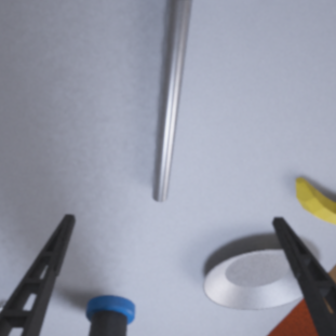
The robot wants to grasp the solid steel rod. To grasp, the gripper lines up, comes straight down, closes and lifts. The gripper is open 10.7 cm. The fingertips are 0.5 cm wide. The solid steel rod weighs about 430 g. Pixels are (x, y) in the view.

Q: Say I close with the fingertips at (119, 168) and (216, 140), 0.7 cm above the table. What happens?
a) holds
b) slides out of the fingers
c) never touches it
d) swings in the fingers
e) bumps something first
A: d
